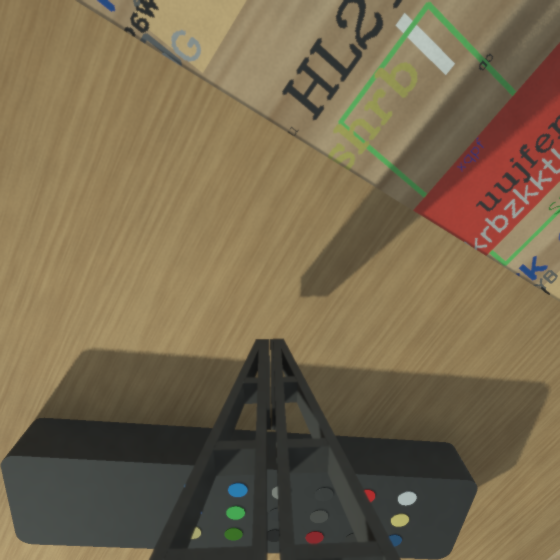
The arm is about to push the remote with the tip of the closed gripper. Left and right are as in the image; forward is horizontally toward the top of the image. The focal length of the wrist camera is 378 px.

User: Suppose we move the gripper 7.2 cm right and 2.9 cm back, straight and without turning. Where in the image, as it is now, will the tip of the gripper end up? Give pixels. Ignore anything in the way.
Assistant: [466, 411]

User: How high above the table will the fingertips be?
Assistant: 1.0 cm

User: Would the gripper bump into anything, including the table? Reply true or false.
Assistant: false
